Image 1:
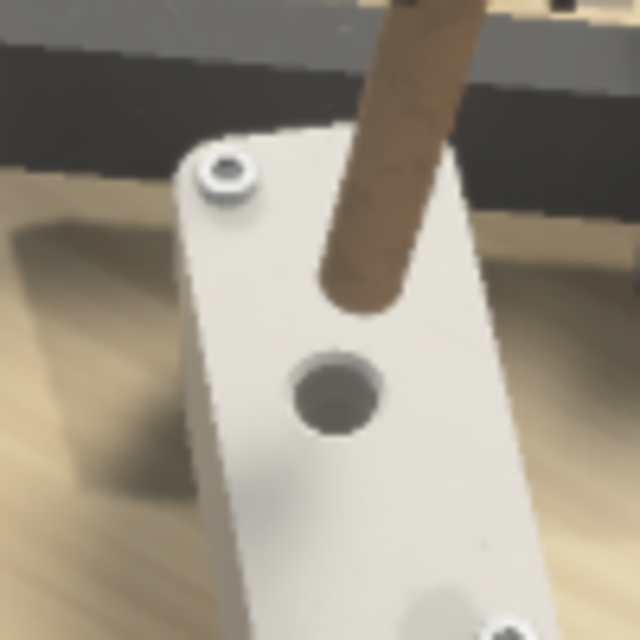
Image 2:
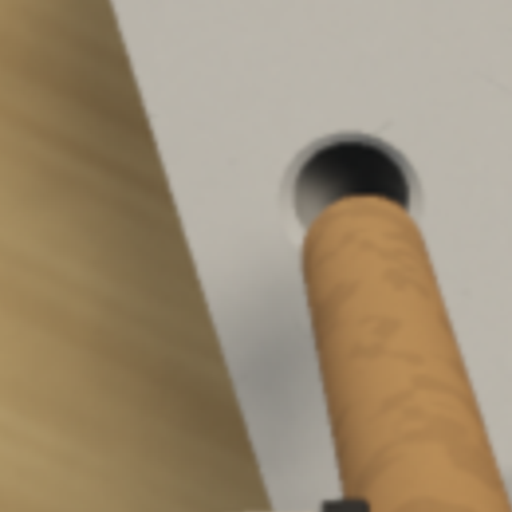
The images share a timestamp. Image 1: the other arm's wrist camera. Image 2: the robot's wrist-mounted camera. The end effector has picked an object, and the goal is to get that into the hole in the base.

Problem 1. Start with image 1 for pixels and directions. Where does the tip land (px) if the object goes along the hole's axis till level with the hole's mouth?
[353, 379]
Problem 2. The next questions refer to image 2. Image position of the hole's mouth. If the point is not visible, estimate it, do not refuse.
[351, 203]
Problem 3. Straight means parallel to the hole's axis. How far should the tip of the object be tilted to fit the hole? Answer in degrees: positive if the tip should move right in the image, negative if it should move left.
+7°
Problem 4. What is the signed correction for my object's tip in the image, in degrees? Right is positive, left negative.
7°
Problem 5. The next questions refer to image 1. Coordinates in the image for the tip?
[360, 280]
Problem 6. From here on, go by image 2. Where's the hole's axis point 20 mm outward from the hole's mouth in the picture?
[337, 301]
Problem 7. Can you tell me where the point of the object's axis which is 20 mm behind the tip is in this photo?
[391, 368]
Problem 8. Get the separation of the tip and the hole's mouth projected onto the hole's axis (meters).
0.0170
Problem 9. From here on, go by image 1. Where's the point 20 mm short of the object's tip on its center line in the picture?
[396, 149]
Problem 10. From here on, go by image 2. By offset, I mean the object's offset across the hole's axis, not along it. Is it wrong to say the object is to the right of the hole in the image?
No
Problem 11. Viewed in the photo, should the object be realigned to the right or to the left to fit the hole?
Left
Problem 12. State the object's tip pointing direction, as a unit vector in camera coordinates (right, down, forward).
[-0.13, -0.47, 0.87]
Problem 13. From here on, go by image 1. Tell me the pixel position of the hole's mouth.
[335, 394]
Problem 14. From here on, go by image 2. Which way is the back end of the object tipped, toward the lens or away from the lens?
Toward the lens
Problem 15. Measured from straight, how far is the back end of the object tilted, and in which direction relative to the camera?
2°, toward the camera
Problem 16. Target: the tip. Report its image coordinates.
[363, 257]
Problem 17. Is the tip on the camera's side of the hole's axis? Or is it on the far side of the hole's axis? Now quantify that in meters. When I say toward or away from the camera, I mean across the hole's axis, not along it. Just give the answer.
0.0021 m to the camera's side
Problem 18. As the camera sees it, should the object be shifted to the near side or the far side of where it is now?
the far side
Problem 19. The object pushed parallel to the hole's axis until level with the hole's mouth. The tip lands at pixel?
[372, 177]
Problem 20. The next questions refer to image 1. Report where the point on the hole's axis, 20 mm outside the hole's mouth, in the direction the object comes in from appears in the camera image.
[342, 276]
